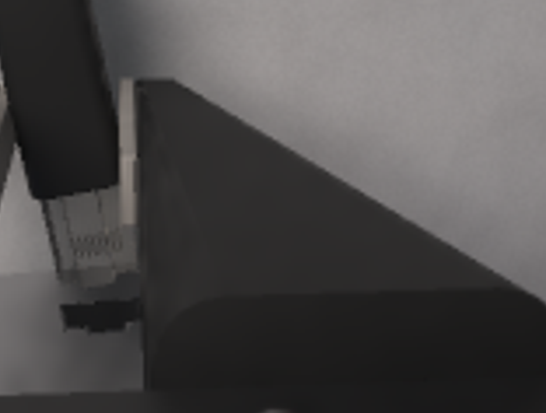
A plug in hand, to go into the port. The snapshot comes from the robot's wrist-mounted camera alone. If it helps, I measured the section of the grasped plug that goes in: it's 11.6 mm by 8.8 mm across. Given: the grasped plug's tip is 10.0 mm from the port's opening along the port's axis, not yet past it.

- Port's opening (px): x=103, y=312
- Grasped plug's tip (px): x=99, y=268
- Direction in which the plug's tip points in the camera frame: [0.18, 0.96, 0.22]
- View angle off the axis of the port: 62 deg
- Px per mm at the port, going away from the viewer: 3.2
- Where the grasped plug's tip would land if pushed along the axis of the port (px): x=100, y=330

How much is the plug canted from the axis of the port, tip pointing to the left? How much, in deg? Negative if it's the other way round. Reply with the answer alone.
-10

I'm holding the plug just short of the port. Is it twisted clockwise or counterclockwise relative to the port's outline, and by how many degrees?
Clockwise, 8 degrees.

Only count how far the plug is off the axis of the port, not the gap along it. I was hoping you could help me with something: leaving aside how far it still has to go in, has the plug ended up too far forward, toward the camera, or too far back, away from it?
forward

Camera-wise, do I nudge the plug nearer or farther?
farther
